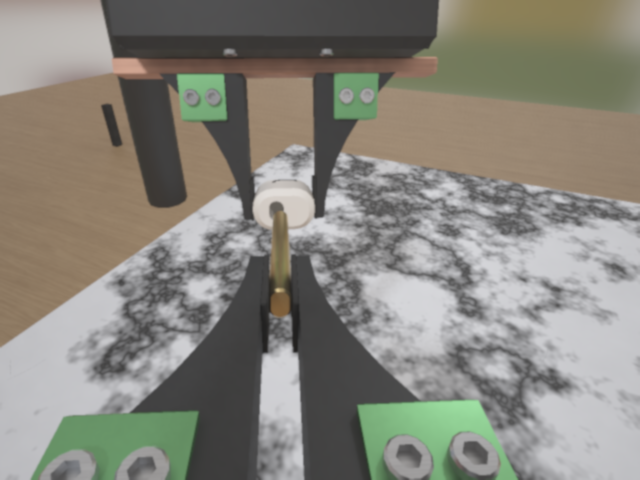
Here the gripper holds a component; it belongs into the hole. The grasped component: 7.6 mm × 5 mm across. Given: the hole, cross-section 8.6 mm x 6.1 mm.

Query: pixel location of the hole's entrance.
[276, 211]
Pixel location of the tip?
[280, 221]
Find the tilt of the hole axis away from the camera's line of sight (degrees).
20
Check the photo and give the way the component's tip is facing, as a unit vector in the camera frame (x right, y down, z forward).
[-0.07, -0.41, 0.91]
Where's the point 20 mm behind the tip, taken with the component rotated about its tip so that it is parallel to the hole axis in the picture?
[280, 246]
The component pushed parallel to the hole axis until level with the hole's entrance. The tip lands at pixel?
[280, 196]
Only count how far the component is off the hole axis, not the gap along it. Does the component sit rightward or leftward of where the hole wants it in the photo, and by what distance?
Rightward, 2 mm
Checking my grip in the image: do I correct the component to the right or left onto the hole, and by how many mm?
Left, 2 mm
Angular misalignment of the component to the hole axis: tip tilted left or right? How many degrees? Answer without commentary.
0 degrees
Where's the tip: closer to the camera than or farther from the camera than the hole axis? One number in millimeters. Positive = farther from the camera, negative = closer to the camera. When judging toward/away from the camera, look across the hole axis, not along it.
-6
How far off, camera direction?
6 mm too close to the camera.
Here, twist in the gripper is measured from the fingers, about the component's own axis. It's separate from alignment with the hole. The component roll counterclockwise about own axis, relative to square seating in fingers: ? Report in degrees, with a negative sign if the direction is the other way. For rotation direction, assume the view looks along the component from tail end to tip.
1
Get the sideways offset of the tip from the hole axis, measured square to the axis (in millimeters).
6
